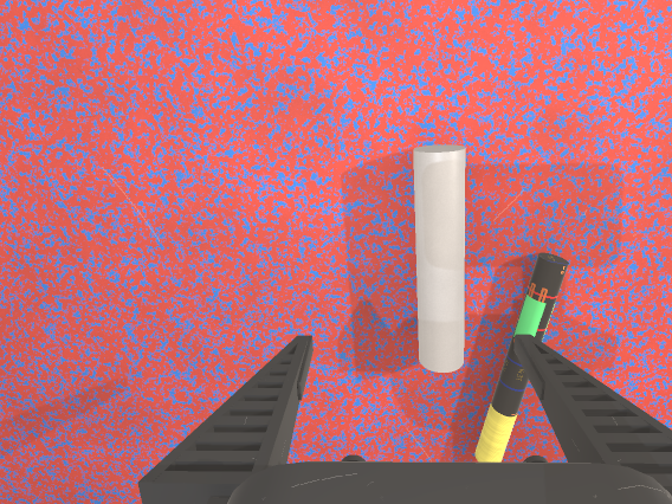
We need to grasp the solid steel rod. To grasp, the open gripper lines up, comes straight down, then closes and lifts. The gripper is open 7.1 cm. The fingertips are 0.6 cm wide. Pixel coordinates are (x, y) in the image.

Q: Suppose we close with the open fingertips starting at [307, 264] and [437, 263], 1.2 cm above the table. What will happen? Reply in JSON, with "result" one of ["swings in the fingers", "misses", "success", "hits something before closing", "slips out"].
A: {"result": "hits something before closing"}
